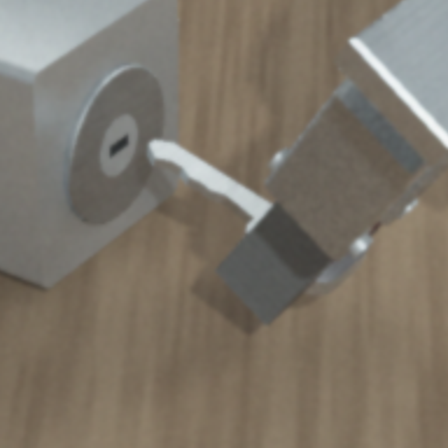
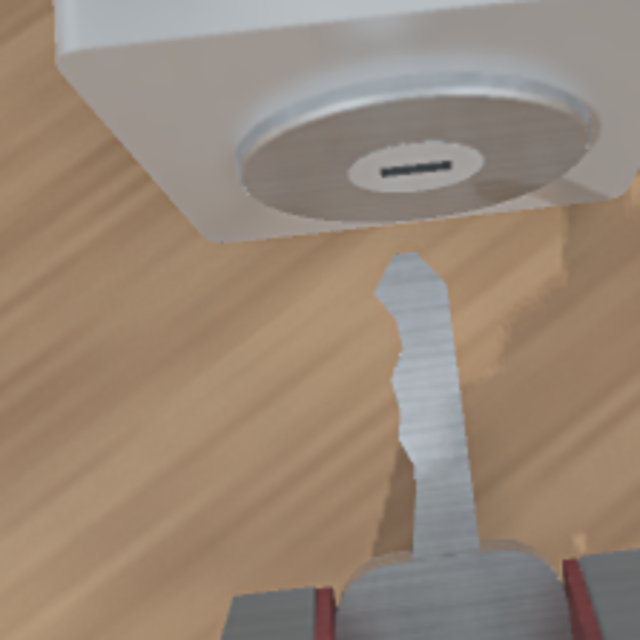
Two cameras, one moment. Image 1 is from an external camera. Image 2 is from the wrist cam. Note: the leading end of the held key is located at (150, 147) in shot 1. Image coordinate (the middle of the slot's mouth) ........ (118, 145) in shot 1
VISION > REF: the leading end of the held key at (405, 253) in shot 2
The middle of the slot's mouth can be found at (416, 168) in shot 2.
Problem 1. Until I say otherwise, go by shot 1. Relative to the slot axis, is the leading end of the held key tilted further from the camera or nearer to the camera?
Nearer
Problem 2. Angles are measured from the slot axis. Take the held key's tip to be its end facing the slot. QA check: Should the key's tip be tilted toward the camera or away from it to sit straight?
The tip should be tilted 10° away from the camera.
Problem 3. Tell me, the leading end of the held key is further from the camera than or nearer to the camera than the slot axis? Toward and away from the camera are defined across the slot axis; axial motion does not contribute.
Nearer
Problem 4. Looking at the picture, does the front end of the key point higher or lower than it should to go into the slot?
higher
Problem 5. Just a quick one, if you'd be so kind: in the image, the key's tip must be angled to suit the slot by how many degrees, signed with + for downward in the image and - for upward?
+12°
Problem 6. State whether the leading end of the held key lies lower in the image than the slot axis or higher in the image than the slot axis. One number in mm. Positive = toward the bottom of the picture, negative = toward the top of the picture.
-1.7
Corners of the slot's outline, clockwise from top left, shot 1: (109, 147), (128, 133), (128, 144), (109, 158)
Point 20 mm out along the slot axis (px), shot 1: (205, 176)
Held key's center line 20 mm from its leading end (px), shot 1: (236, 201)
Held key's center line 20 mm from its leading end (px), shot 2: (434, 484)
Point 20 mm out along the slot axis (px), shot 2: (441, 388)
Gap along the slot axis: 8.6 mm
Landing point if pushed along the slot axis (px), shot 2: (394, 157)
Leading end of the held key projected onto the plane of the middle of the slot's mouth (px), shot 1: (113, 134)
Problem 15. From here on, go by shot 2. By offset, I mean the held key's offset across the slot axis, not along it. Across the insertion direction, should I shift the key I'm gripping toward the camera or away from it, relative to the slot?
I should shift it away from the camera.
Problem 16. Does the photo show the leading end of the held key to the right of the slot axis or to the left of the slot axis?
Left
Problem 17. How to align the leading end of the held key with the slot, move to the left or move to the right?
Right
